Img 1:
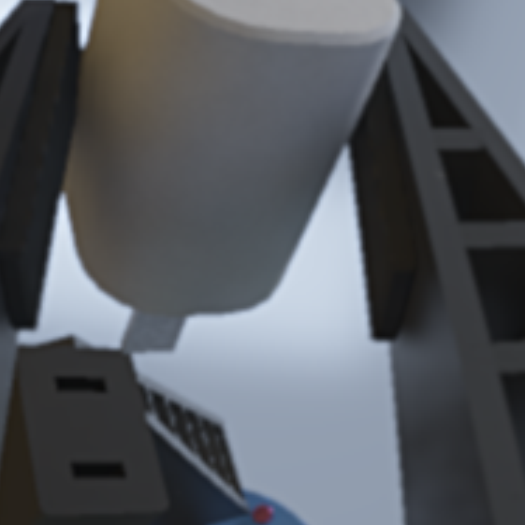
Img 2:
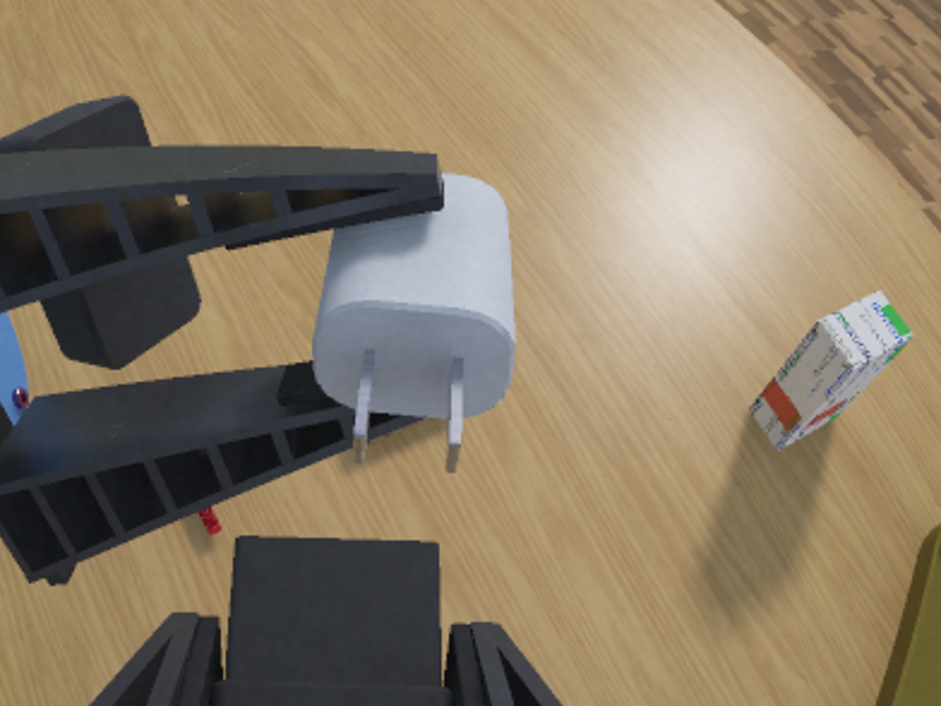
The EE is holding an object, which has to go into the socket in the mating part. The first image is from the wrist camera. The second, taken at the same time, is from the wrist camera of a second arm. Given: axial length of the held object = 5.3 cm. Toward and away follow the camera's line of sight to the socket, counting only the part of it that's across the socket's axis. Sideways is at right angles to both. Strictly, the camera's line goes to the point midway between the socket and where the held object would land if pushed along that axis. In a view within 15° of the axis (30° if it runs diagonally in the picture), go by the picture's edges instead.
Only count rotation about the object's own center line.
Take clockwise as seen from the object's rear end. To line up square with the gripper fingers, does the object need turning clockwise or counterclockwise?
clockwise
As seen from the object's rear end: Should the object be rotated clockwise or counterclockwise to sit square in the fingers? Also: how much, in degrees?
clockwise, 16°
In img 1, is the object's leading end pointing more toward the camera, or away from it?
away
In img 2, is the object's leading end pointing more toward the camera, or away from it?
toward
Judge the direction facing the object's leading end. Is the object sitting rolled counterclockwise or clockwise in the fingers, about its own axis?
clockwise
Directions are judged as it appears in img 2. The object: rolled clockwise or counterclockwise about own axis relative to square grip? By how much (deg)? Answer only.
clockwise, 16°
